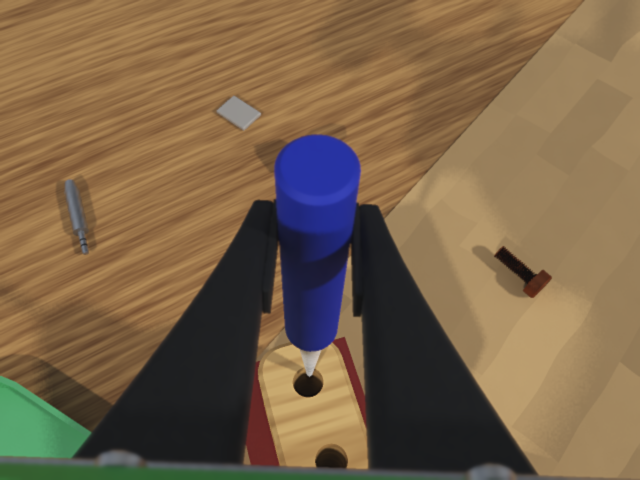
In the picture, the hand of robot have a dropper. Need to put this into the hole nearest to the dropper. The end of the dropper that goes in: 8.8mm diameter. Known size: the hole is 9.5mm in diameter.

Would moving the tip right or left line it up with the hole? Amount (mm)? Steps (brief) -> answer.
Tip at x=309, y=373, hole at x=308, y=382
Gap along the axis ≈ 0.1 mm
Pushed straight in, it lands at x=309, y=373
Its miss has a component of 1.1 px right
Scale that way ≈ 3.24 px/mm
Offset = 1.1 / 3.24 = 0.3 mm
Answer: 0.3 mm left
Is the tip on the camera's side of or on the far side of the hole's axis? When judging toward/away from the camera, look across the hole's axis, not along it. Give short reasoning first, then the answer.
Tip at x=309, y=373, hole at x=308, y=382
Gap along the axis ≈ 0.1 mm
Pushed straight in, it lands at x=309, y=373
Its miss has a component of 8.4 px away from the camera
Scale that way ≈ 3.19 px/mm
Offset = 8.4 / 3.19 = 2.6 mm
Answer: Far side
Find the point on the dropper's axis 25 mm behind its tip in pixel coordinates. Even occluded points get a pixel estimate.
x=310, y=347
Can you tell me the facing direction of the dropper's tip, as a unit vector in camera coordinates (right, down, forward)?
[-0.03, 0.48, 0.88]
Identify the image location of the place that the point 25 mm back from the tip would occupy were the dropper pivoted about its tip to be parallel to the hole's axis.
x=310, y=347
